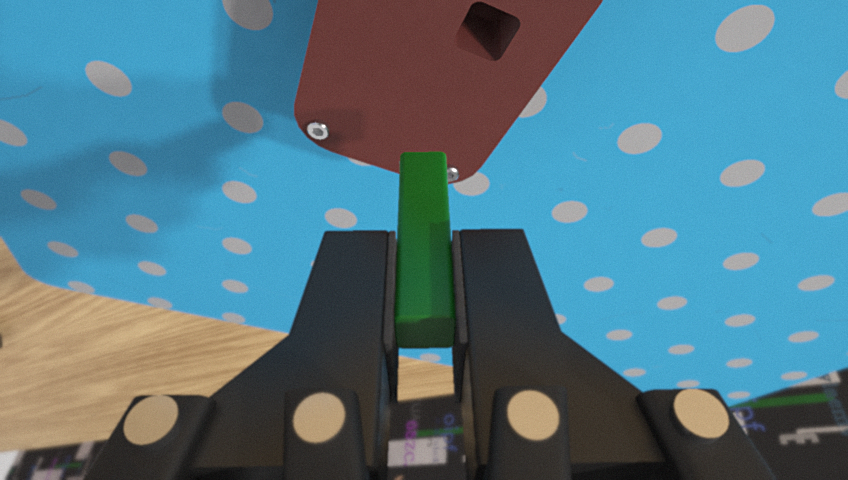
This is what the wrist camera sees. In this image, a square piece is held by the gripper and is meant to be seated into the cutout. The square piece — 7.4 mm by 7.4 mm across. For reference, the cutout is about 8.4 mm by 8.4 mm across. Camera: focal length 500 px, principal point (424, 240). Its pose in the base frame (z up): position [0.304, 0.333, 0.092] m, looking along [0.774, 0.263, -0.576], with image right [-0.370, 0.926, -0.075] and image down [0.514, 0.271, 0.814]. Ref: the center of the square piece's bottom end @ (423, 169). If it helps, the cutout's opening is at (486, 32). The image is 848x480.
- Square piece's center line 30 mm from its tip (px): (425, 326)
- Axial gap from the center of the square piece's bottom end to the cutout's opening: 16 mm
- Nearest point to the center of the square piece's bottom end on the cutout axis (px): (486, 97)
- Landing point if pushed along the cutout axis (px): (429, 106)
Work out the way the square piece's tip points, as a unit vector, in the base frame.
[0.15, -0.03, -0.99]
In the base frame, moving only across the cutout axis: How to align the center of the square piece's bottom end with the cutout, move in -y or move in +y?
+y
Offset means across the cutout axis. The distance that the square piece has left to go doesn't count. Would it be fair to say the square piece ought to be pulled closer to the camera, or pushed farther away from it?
pulled
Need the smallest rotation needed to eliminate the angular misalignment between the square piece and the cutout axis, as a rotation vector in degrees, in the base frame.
[2, 9, 0]
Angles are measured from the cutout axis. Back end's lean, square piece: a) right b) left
a
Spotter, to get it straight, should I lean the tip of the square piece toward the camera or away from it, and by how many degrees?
Toward the camera, 7°
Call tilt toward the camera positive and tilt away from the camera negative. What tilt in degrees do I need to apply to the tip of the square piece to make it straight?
+7°
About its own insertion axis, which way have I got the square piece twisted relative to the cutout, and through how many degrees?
Counterclockwise, through 22 degrees.
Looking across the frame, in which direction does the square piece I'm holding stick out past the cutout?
To the left.
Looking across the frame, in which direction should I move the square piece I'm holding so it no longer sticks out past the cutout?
To the right.
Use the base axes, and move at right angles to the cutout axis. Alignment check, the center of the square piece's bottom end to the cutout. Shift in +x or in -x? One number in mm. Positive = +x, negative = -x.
-17
